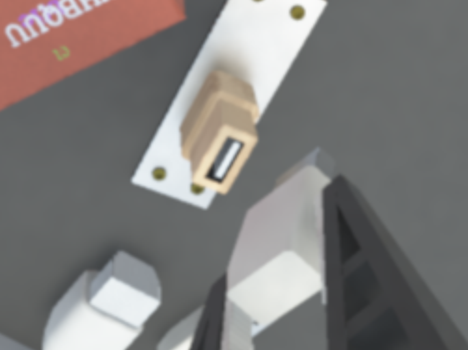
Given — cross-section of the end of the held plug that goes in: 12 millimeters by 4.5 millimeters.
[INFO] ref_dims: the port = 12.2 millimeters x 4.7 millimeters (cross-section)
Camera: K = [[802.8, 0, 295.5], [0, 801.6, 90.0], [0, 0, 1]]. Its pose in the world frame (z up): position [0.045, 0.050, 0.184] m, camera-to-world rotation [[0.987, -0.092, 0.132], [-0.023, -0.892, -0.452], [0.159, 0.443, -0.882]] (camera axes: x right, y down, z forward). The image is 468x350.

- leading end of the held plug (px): (305, 170)
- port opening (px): (224, 160)
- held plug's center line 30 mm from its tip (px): (280, 269)
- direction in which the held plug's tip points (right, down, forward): [0.15, -0.46, 0.88]
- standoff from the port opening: 25 mm
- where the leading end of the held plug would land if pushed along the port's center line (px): (286, 111)
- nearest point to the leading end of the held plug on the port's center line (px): (234, 225)
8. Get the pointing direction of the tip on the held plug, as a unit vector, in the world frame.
[0.30, 0.01, -0.95]
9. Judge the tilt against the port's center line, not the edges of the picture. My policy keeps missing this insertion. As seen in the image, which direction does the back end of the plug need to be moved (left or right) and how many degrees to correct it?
Right, 18 degrees
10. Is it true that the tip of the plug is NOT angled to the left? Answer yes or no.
yes
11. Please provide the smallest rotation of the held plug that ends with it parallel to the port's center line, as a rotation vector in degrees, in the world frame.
[0, 18, 0]
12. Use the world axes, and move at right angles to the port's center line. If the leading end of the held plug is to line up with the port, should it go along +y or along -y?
-y
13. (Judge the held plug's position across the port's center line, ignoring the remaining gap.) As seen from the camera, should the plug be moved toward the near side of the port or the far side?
far
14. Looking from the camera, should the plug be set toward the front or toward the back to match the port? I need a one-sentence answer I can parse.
It should be set toward the back.
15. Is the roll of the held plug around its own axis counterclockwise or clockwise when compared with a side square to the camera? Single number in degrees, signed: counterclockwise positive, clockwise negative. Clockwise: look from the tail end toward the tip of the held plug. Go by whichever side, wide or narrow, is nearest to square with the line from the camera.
-34
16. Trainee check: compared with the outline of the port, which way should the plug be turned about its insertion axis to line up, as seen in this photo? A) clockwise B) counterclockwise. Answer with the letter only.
B
